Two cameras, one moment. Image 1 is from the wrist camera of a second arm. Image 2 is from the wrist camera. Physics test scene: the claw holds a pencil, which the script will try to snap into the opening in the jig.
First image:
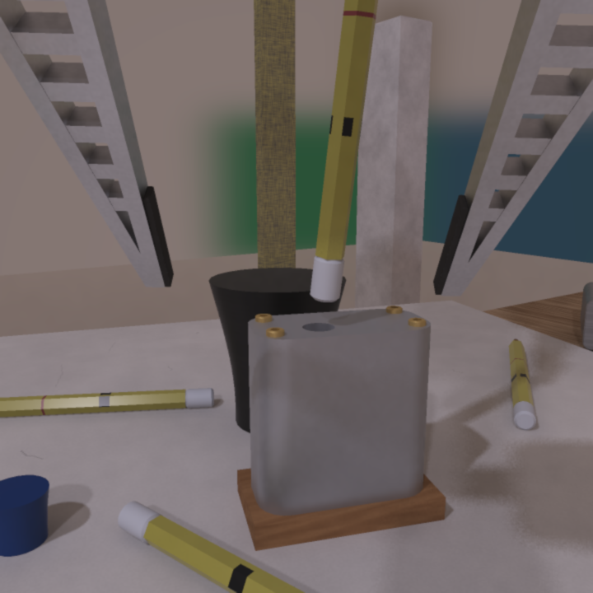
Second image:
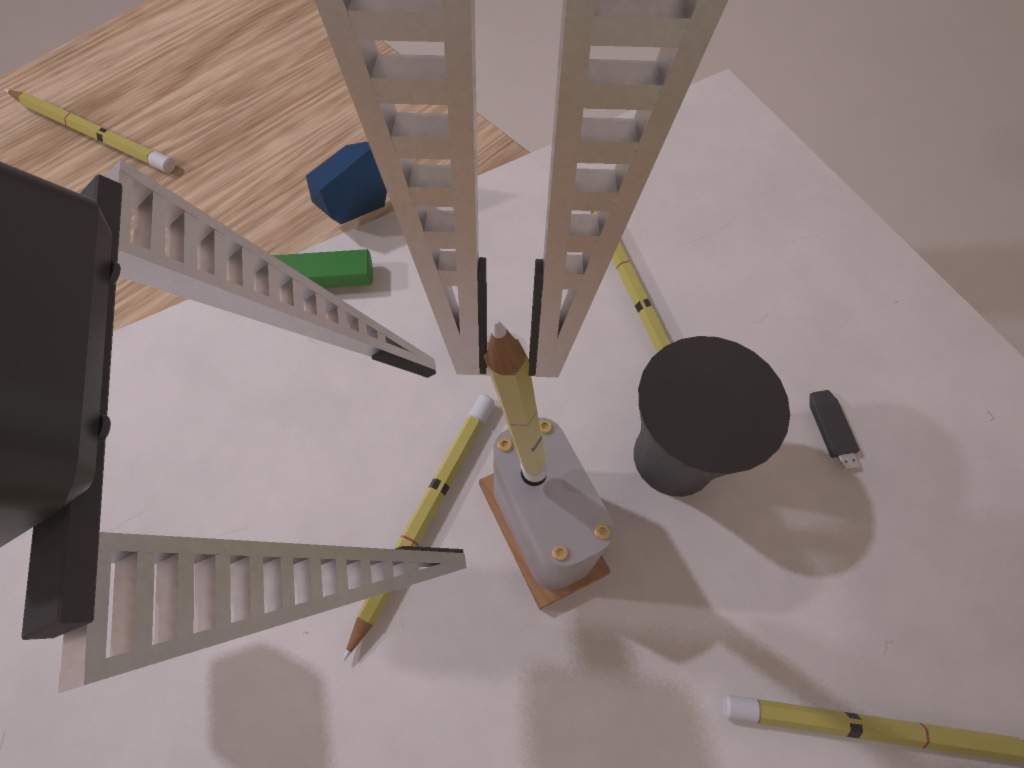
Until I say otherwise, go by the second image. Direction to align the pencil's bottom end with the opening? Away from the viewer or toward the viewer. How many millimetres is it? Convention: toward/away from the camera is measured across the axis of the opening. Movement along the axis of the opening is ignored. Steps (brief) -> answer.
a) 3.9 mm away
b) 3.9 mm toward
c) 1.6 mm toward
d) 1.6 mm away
The second image: leading end at (535, 470), opening at (534, 473)
The first image: leading end at (324, 298), opening at (318, 327)
Let g be the gap along the axis, d the offset away from the second image's camera, and s the offset to the right in the second image
s ≈ 0.2 mm
In the second image it looks 1.2 mm out along the axis: 0.31 g + 0.95 d = 1.2
In the first image it looks 8.4 mm out along the axis: 0.96 g + 0.08 d + 0.25 s = 8.4
Solving: g = 8.8 mm, d = -1.6 mm
Answer: d
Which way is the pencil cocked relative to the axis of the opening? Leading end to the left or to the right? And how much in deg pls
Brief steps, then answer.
Leading end at (535, 470)
50 mm back along its center line: (526, 435)
If it were straight, that would be at (543, 414)
The difference has a component of 14.3 px to the left
At about 3.54 px/mm, that's 14.3 / 3.54 = 4.0 mm
Its tail end leans asin(4.0 / 50) = 5° that way, so its leading end points to the right
Answer: 5° right
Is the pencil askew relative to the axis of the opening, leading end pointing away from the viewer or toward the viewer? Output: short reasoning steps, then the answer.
Leading end at (535, 470)
50 mm back along its center line: (526, 435)
If it were straight, that would be at (543, 414)
The difference has a component of 22.8 px toward the viewer
At about 3.27 px/mm, that's 22.8 / 3.27 = 7.0 mm
Its tail end leans asin(7.0 / 50) = 8° that way, so its leading end points away from the viewer
Answer: away
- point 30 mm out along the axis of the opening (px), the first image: (319, 226)
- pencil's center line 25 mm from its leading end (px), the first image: (334, 214)
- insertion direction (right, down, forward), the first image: [0.00, 0.98, 0.21]
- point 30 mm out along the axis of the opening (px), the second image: (538, 444)
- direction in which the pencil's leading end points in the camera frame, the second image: [0.10, 0.32, 0.94]
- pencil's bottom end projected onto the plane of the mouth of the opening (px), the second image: (533, 477)
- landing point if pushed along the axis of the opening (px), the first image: (324, 327)
